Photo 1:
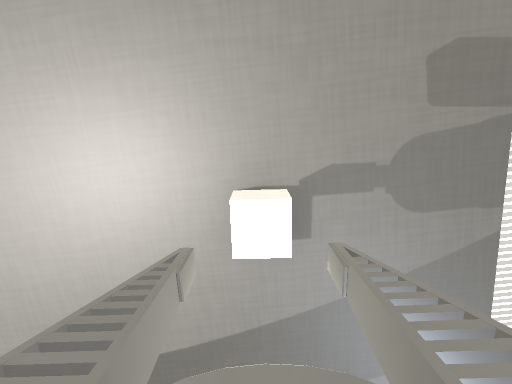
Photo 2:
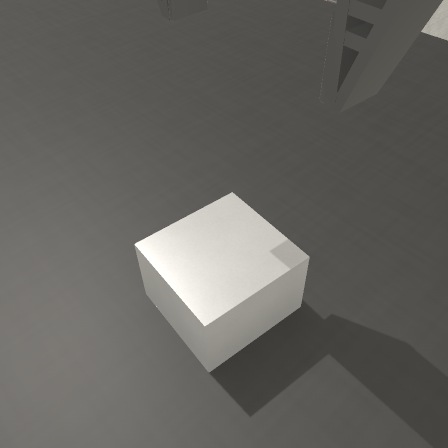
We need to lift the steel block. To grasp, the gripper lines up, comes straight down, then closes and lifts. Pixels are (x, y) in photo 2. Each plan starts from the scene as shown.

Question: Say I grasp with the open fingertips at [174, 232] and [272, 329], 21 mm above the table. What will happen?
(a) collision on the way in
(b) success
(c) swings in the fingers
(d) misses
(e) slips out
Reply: b

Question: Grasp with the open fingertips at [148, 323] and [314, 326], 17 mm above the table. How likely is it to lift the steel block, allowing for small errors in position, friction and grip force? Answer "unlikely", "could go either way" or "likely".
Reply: unlikely

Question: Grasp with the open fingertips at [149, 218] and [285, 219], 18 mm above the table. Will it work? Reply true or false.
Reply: false

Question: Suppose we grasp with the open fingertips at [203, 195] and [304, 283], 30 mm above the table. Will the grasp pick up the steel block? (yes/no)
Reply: yes

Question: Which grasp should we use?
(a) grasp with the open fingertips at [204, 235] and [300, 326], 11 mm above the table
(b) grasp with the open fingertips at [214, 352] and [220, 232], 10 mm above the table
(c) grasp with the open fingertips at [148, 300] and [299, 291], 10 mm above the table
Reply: (a)

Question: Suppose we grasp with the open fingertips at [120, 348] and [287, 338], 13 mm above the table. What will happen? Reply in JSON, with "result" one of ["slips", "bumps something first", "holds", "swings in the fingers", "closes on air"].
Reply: {"result": "slips"}
